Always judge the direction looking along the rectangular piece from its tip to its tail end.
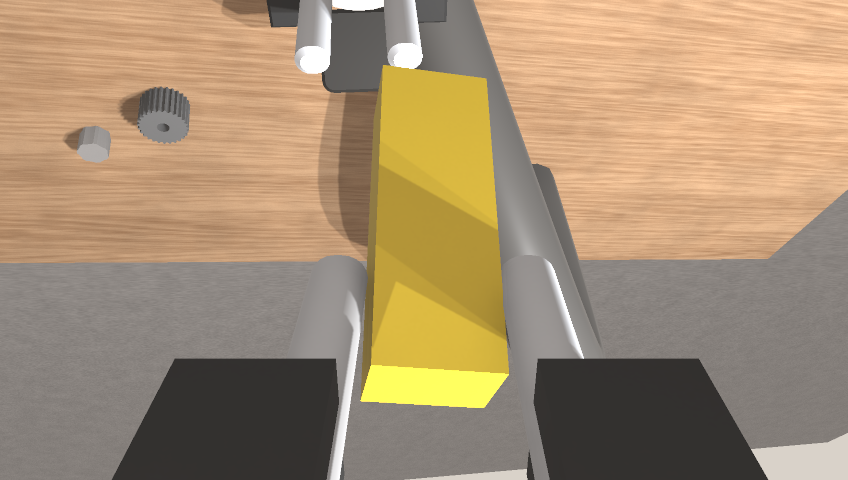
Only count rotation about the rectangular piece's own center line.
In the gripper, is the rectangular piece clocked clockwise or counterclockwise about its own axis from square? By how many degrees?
10° counterclockwise
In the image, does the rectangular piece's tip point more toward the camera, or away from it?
away
